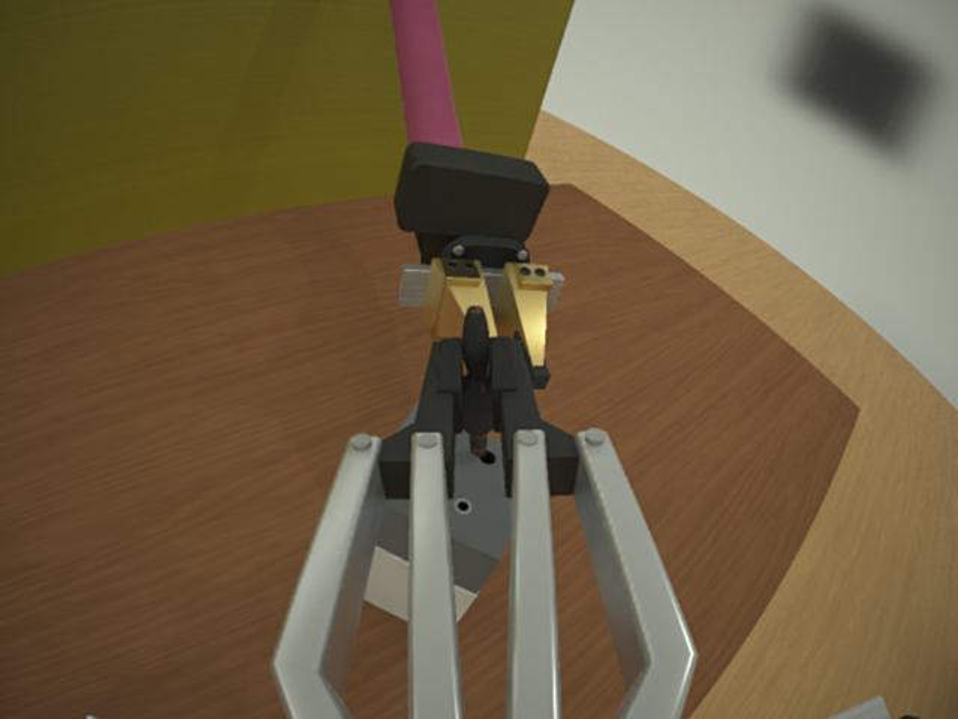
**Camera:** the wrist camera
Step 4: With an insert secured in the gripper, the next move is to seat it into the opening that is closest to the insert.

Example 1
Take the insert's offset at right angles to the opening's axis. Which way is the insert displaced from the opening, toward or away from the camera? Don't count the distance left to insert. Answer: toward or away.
toward
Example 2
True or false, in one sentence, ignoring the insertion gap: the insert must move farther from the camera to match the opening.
True, it must move farther from the camera.
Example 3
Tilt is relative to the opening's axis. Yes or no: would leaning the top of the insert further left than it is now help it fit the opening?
no
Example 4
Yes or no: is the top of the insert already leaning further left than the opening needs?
yes
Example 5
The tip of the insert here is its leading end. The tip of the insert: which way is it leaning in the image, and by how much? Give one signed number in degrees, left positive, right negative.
-17°
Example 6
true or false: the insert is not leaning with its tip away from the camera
true
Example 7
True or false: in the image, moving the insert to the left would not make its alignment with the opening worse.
False
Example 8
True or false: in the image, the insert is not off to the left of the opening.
False
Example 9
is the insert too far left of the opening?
yes
